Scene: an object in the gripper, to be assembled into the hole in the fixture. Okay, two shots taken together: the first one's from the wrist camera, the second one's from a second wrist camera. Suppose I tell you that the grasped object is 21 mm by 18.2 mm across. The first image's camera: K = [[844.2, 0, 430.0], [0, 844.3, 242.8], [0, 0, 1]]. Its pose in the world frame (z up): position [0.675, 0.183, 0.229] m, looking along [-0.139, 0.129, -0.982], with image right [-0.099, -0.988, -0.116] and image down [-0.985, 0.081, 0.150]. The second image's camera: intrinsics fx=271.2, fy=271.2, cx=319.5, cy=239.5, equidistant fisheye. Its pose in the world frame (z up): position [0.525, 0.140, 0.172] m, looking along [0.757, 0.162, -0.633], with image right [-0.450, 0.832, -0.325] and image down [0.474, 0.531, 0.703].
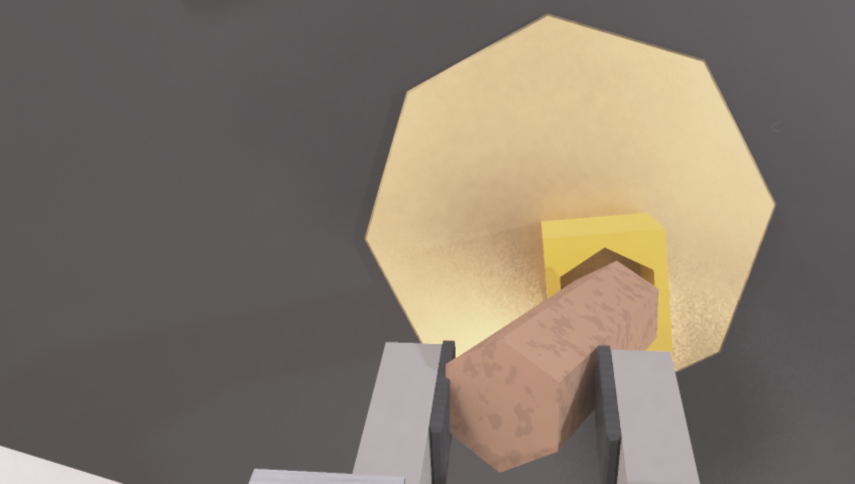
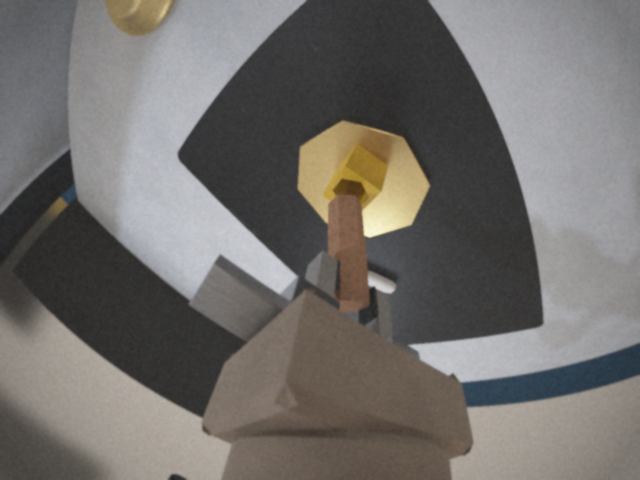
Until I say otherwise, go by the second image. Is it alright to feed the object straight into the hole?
Not yet. Tilt the object's tail end 20 deg to the left and 6 deg nearer to the camera, pivoting on its leading end. Turn it 6 deg anticlockwise, as seen from its tail end. Then guide it straight in.
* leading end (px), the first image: x=615, y=308
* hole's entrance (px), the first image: x=608, y=299
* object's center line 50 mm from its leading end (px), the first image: x=533, y=378
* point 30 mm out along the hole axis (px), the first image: x=622, y=332
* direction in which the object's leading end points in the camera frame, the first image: [0.46, -0.16, 0.87]
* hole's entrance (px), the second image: x=350, y=193
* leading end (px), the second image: x=344, y=204
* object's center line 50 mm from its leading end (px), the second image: x=348, y=280
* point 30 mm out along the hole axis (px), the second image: x=337, y=224
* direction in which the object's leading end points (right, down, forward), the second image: [0.01, -0.85, 0.53]
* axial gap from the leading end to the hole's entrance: 11.6 mm
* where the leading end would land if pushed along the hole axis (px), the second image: x=349, y=193
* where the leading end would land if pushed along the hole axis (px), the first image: x=610, y=297
